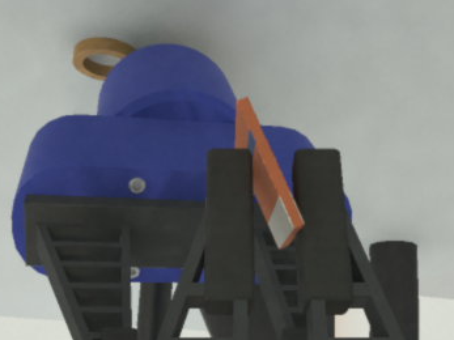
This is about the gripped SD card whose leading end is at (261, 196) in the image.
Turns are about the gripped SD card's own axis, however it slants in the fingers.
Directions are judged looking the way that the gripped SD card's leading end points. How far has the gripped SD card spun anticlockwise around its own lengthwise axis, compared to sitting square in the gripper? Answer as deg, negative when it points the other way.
23
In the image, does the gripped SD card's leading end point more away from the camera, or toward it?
Away
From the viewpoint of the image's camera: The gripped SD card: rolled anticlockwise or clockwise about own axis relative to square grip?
Anticlockwise
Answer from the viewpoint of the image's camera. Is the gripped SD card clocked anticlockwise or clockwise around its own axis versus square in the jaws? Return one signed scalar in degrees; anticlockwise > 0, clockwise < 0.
23
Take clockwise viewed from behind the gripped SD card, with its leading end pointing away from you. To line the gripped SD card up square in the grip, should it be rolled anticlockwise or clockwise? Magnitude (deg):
Clockwise, 23°
